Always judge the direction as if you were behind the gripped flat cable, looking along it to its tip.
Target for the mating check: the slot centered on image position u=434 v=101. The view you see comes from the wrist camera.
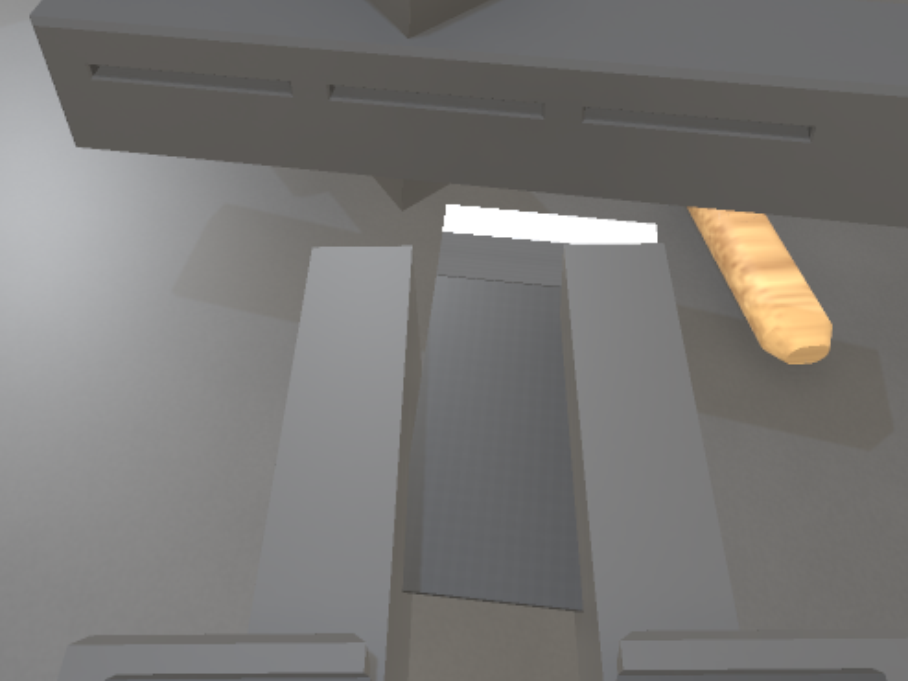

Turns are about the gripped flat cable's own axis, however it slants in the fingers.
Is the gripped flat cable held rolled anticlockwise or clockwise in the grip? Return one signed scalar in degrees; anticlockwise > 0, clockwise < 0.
-3
